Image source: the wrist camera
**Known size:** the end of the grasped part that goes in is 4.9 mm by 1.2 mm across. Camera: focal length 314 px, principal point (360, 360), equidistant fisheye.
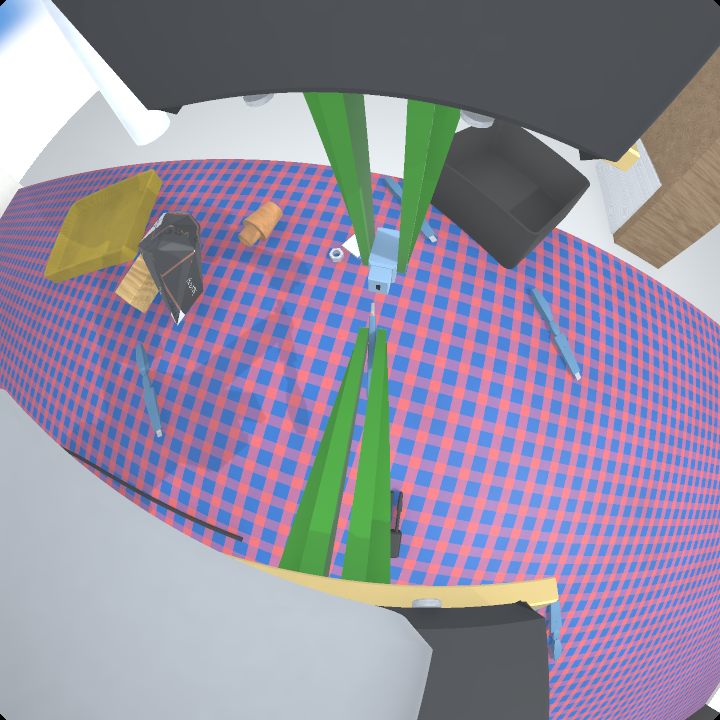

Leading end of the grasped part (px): (372, 303)
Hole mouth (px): (378, 287)
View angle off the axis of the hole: 65.7°
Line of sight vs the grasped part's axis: 87.1°
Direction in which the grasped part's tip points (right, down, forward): [0.01, -0.99, -0.13]
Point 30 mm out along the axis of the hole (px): (360, 355)
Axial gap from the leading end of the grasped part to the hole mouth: 6.4 mm
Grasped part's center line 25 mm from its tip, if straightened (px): (358, 360)
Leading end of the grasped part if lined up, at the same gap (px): (374, 301)
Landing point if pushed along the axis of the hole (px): (376, 289)
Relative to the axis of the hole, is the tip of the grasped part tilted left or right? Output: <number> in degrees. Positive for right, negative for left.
-13.5
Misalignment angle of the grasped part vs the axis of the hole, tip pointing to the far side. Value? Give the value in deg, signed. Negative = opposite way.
-18.3
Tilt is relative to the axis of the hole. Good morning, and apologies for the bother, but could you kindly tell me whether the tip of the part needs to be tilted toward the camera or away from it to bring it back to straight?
Away
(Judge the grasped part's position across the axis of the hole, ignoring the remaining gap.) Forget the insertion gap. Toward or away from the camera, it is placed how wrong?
Too far away from the camera
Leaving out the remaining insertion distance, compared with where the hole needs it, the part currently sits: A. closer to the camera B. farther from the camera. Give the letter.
B
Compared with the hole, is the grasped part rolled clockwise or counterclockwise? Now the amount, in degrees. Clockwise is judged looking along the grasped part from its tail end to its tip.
Unclear from this view: somewhere between 15.0° clockwise and 25.0° counterclockwise. I'd look again from closer, or from another side.
